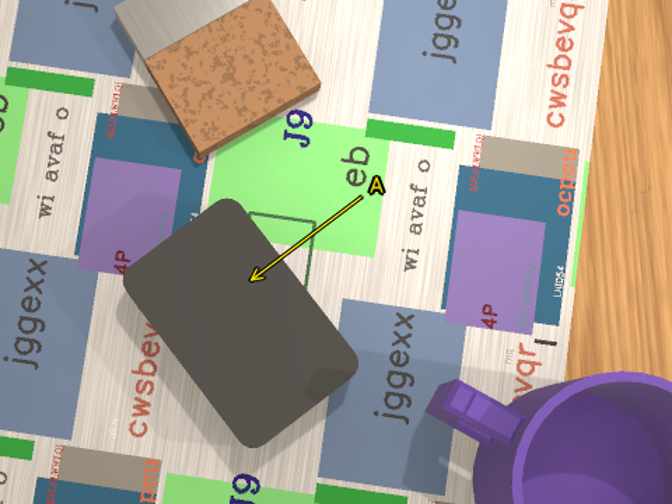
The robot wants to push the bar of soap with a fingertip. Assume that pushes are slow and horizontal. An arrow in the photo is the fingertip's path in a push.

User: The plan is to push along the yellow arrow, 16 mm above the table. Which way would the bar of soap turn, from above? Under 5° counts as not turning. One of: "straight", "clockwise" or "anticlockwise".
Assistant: anticlockwise
